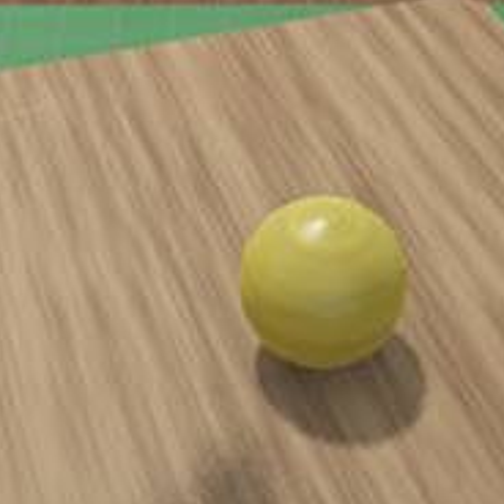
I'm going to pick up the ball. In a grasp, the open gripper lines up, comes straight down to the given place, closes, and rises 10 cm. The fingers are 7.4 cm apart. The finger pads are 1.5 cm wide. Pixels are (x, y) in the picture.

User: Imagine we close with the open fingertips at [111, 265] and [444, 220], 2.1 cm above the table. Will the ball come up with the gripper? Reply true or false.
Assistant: true
